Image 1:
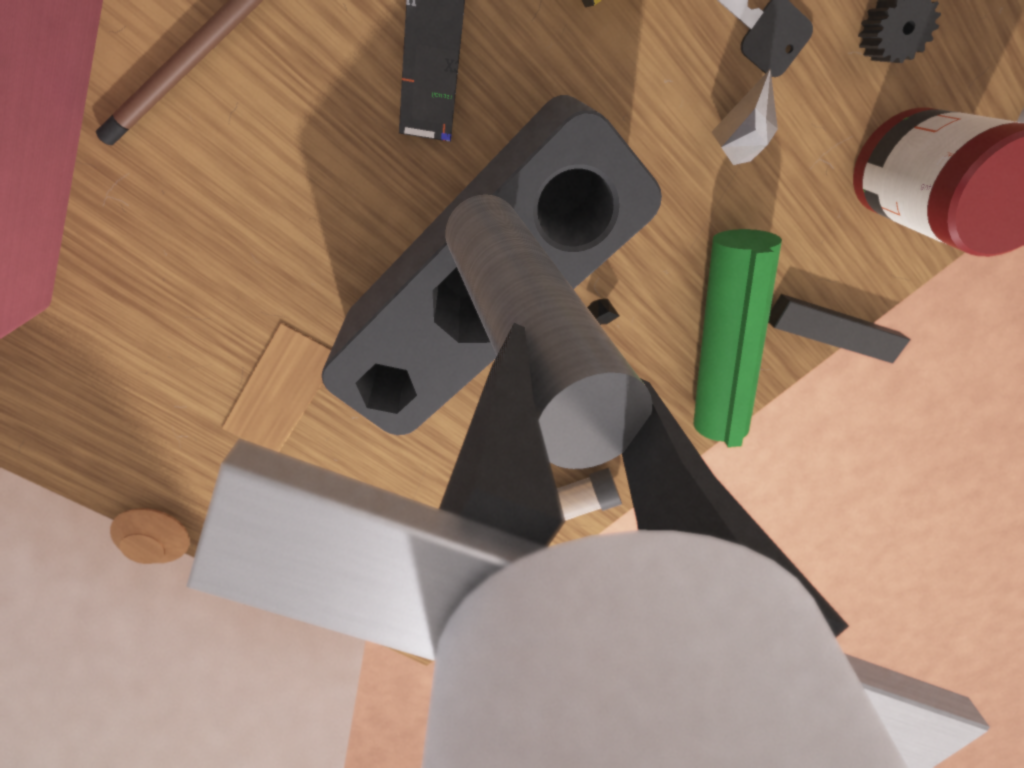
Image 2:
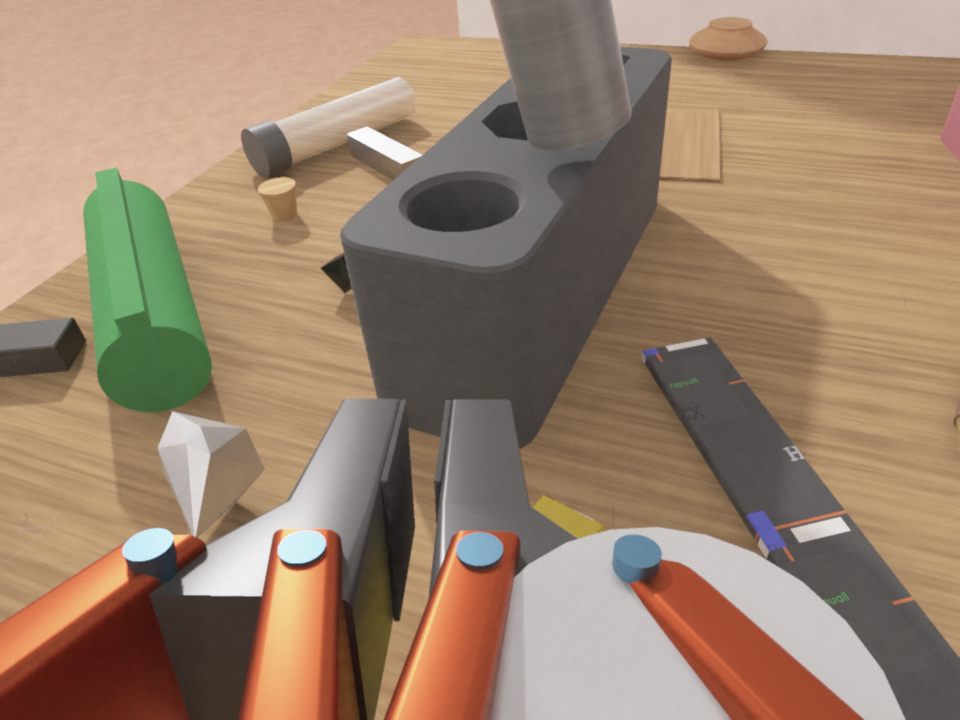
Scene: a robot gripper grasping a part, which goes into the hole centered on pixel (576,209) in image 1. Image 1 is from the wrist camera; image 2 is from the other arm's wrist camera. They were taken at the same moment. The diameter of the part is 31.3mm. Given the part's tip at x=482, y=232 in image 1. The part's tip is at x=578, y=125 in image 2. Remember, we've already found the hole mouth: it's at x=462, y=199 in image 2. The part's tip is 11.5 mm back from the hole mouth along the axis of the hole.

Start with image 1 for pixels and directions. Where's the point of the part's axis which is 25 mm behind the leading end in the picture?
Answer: x=497, y=257

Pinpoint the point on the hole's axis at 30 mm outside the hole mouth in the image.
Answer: x=588, y=230

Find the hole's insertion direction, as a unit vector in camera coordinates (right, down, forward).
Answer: [-0.06, -0.52, 0.85]

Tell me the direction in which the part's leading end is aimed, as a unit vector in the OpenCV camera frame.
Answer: [-0.27, -0.59, 0.76]

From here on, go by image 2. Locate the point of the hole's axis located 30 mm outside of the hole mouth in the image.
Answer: x=452, y=95

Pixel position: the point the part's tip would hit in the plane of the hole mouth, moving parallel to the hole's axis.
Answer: x=578, y=161

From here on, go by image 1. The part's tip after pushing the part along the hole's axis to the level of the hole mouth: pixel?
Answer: x=482, y=224

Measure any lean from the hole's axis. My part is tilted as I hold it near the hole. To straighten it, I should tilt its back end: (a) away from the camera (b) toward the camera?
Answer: b

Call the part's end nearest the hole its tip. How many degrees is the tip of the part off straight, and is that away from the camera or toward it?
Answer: 10°, toward the camera

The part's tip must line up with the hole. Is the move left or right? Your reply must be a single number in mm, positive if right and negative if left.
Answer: 39.9

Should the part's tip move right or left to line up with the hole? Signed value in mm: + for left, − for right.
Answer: -39.9

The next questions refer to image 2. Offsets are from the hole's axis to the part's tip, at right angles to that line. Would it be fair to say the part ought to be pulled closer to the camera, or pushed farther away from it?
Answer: pulled

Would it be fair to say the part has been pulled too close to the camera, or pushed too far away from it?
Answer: pushed

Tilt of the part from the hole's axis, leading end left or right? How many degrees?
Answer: Right, 13°

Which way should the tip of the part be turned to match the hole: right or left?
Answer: Left
